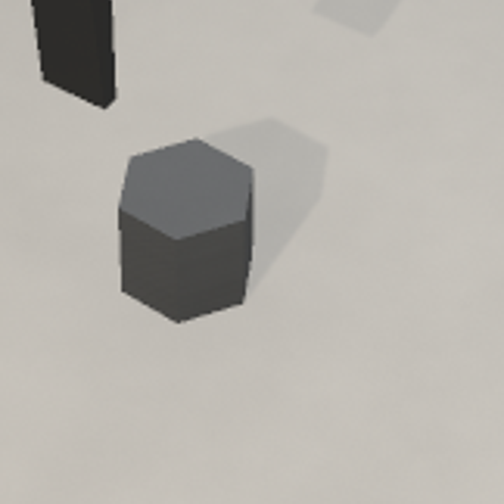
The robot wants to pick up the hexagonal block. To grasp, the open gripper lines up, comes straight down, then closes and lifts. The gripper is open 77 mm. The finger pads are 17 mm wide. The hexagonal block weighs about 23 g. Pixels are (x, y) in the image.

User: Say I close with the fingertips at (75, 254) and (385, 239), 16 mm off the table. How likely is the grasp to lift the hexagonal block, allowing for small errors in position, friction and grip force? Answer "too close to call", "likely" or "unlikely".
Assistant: likely
